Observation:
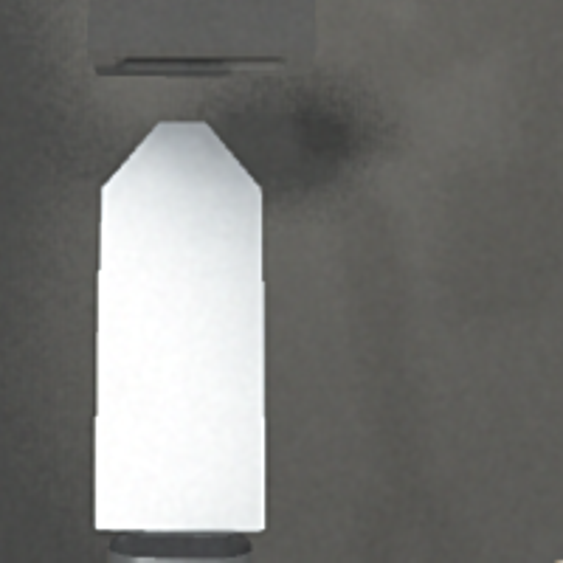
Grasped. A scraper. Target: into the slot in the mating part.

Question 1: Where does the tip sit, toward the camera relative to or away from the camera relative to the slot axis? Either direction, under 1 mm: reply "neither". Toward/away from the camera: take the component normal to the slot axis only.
Toward
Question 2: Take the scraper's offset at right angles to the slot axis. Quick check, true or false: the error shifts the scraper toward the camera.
True
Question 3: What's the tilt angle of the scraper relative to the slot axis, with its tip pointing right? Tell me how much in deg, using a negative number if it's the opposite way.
0
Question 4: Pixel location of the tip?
[182, 123]
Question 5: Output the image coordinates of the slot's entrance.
[201, 63]
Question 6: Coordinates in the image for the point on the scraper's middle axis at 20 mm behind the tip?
[181, 294]
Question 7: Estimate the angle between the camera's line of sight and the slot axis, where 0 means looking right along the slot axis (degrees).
73
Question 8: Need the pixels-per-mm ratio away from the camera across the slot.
2.4
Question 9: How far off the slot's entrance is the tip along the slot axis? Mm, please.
8 mm
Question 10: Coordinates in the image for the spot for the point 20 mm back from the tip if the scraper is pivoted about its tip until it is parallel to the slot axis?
[181, 294]
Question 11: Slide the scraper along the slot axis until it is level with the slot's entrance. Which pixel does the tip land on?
[183, 55]
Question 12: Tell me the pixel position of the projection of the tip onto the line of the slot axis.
[201, 130]
